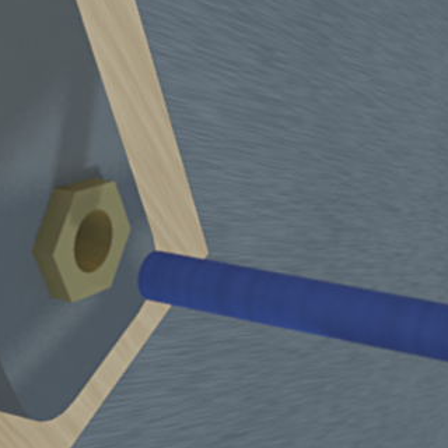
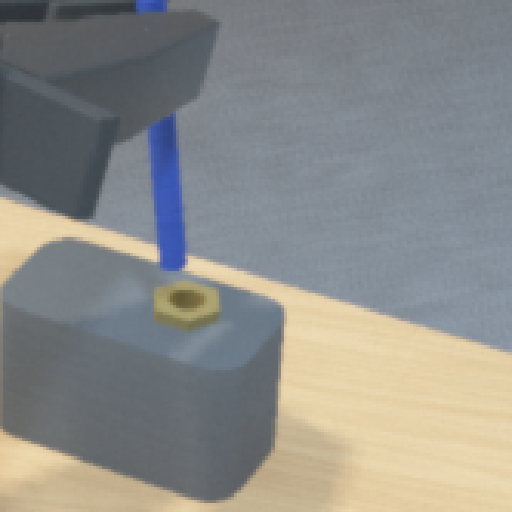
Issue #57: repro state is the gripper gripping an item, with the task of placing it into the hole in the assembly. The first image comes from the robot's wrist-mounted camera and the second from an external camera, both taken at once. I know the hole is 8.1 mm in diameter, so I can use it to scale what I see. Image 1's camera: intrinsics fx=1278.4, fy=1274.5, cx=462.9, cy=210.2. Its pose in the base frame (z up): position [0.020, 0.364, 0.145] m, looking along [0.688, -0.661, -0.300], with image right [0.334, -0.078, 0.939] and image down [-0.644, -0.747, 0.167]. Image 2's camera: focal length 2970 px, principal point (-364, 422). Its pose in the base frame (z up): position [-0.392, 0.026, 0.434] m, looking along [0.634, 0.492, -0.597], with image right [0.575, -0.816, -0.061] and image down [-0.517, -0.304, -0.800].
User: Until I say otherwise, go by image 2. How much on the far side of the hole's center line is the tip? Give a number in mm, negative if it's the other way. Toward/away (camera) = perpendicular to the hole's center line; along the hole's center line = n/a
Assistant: -3.6
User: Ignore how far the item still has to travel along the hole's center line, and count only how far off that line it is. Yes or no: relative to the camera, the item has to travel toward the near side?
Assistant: No
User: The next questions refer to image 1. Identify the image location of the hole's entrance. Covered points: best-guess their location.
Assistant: (93, 241)
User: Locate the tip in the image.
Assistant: (154, 275)
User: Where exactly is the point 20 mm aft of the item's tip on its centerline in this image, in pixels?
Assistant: (298, 303)
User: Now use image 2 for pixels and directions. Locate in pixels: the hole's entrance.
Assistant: (186, 299)
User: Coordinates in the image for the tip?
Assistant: (173, 263)
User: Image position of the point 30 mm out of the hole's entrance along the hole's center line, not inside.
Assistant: (193, 185)
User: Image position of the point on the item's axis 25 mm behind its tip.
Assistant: (165, 167)
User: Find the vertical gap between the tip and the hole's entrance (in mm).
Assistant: 11.9
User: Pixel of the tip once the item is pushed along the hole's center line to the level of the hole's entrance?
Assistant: (171, 308)
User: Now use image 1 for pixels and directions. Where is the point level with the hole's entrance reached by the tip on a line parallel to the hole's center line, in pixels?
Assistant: (69, 257)
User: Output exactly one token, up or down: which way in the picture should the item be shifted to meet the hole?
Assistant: up
